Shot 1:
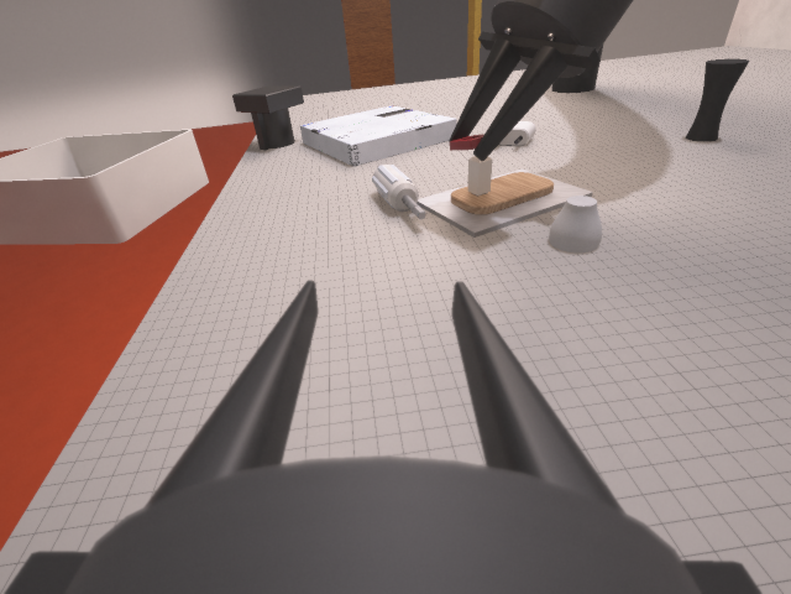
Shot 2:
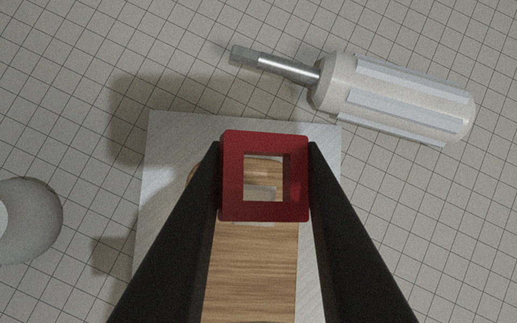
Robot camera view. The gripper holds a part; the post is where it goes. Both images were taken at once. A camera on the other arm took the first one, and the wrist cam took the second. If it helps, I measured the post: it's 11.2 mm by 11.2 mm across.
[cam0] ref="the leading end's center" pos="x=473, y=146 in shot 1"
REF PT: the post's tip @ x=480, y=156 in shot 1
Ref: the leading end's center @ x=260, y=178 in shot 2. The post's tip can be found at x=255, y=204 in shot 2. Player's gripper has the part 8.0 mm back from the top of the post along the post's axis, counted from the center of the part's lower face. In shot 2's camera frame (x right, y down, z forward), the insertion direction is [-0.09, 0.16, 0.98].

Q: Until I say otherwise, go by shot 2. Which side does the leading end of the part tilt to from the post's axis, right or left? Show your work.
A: Leading end at x=260, y=178
10 mm back along its center line: x=273, y=174
If it were straight, that would be at x=264, y=174
The difference has a component of 8.7 px right
At about 4.22 px/mm, that's 8.7 / 4.22 = 2.1 mm
Its back end leans asin(2.1 / 10) = 12° that way, so its leading end points left
Answer: left

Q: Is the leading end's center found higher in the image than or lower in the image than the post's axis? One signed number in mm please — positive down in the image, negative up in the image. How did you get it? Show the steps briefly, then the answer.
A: Leading end at x=260, y=178, post at x=255, y=204
Gap along the axis ≈ 8.0 mm
Pushed straight on, it lands at x=257, y=181
Its miss has a component of 22.9 px up in the image
Scale that way ≈ 3.63 px/mm
Offset = 22.9 / 3.63 = 6.3 mm
Answer: -6.3

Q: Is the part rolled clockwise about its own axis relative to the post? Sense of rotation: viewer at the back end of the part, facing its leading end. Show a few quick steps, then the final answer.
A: Across its leading end, its midline runs from x=260, y=222 to x=260, y=136
Matched to the post, that would run from x=257, y=222 to x=262, y=137
So it's rolled about 3° counterclockwise
Answer: no

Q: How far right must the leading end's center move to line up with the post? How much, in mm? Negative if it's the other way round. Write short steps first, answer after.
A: Leading end at x=260, y=178, post at x=255, y=204
Gap along the axis ≈ 8.0 mm
Pushed straight on, it lands at x=257, y=181
Its miss has a component of 1.9 px right
Scale that way ≈ 3.61 px/mm
Offset = 1.9 / 3.61 = 0.5 mm
Answer: -0.5
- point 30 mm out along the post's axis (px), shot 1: x=482, y=108
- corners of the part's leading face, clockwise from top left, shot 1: x=449, y=150, x=474, y=143, x=498, y=142, x=471, y=150
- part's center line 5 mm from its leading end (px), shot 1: x=472, y=138
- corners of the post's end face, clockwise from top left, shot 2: x=242, y=189, x=270, y=191, x=269, y=219, x=240, y=218
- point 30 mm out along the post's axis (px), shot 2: x=268, y=197
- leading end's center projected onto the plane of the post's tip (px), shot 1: x=472, y=158

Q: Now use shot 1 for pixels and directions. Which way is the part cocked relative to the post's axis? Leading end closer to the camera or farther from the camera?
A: closer
